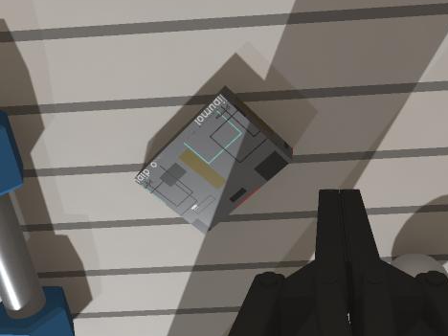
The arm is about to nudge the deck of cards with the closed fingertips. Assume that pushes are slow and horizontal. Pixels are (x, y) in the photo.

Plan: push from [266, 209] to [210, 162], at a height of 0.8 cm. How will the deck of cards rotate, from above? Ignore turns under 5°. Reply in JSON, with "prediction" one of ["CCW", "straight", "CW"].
{"prediction": "straight"}
